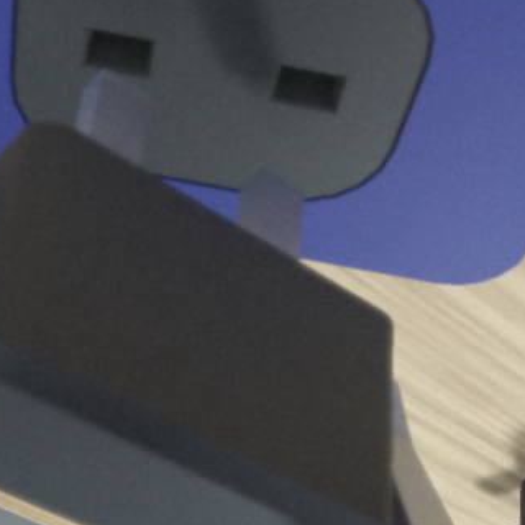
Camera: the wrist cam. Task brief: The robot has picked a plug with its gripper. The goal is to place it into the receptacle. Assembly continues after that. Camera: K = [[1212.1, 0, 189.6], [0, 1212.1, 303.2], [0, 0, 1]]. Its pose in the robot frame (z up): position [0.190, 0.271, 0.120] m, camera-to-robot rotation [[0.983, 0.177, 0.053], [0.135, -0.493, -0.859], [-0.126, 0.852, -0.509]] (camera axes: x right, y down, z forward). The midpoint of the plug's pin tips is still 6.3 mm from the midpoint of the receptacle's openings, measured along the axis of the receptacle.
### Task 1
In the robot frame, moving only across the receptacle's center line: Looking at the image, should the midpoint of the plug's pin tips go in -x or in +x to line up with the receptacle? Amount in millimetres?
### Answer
0.3 mm +x
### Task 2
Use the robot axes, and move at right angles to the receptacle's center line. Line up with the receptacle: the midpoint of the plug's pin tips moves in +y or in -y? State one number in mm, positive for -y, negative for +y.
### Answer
-4.8
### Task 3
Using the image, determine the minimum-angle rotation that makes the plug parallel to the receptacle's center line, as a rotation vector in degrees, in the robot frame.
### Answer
[-1, 0, 0]
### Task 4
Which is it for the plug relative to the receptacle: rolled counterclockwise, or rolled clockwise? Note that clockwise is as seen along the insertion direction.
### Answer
Clockwise
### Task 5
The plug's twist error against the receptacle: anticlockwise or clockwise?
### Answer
The twist error is clockwise.
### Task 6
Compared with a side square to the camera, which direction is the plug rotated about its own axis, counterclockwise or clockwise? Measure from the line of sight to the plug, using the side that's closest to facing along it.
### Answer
Clockwise
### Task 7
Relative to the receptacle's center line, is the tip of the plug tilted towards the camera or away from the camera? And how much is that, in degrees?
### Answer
1° towards
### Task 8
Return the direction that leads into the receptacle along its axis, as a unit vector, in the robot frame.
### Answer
[0.00, -0.14, -0.99]
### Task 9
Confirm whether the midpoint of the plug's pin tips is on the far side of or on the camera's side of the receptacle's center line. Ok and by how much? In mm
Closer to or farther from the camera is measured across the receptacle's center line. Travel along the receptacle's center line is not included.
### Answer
4.9 mm to the far side
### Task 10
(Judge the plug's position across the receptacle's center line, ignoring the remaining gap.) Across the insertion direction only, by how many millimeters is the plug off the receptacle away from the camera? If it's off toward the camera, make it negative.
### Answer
+4.9 mm
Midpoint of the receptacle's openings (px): (213, 71)
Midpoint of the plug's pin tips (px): (198, 139)
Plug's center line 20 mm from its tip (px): (178, 274)
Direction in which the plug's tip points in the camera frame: [0.11, -0.78, 0.61]
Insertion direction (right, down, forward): [0.10, -0.77, 0.63]
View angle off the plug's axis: 45°
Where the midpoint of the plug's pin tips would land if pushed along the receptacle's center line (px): (203, 102)
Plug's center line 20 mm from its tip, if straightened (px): (179, 272)
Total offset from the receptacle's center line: 4.9 mm
